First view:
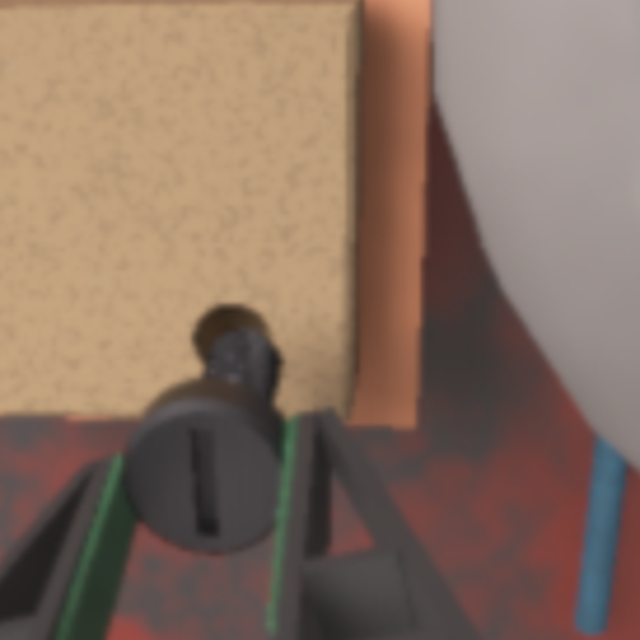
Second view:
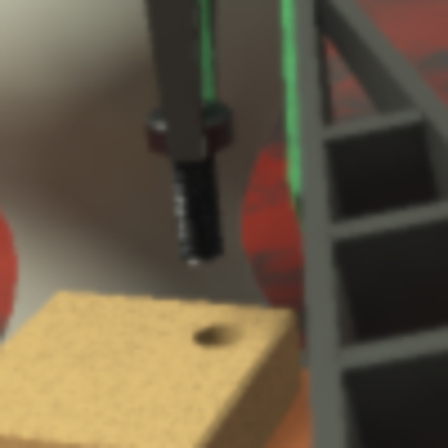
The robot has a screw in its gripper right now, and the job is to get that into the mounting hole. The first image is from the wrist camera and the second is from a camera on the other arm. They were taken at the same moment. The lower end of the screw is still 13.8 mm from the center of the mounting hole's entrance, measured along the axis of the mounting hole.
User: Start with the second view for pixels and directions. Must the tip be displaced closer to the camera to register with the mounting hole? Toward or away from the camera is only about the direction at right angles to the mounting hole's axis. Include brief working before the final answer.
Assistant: The second view: tip at [202, 255], mounting hole at [218, 336]
The first view: tip at [246, 363], mounting hole at [232, 341]
Let g be the gap along the axis, d the offset away from the second view's camera, and s the offset to the right in the second view
s ≈ -1.7 mm
In the second view it looks 14.3 mm out along the axis: 0.9 g + 0.43 d = 14.3
In the first view it looks 1.7 mm out along the axis: 0.4 g - 0.61 d + 0.68 s = 1.7
Solving: g = 13.8 mm, d = 4.4 mm
=> Yes
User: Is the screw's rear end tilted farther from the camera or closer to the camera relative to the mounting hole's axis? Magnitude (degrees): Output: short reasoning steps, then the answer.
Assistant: Tip at [202, 255]
10 mm back along its center line: [197, 201]
If it were straight, that would be at [197, 201]
The difference has a component of 0.2 px closer to the camera
At about 2.02 px/mm, that's 0.2 / 2.02 = 0.1 mm
Its rear end leans asin(0.1 / 10) = 1° that way, so its tip points farther from the camera
=> Closer, 1°
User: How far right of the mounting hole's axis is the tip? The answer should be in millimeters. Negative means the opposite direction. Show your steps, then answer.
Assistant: Tip at [202, 255], mounting hole at [218, 336]
Gap along the axis ≈ 13.8 mm
Pushed straight in, it lands at [208, 326]
Its miss has a component of 9.8 px left
Scale that way ≈ 5.66 px/mm
Offset = 9.8 / 5.66 = 1.7 mm
=> -1.7
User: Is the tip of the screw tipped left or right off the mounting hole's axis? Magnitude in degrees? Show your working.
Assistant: Tip at [202, 255]
10 mm back along its center line: [197, 201]
If it were straight, that would be at [197, 201]
The difference has a component of 0.4 px left
At about 5.79 px/mm, that's 0.4 / 5.79 = 0.1 mm
Its rear end leans asin(0.1 / 10) = 1° that way, so its tip points right
=> Right, 1°
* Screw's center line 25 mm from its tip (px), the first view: [207, 475]
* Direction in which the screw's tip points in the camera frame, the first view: [0.05, -0.50, 0.86]
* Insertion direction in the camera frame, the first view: [0.04, -0.50, 0.86]
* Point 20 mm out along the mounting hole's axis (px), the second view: [210, 230]
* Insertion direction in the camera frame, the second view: [0.06, 0.95, 0.31]
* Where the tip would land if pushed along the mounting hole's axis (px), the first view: [261, 315]
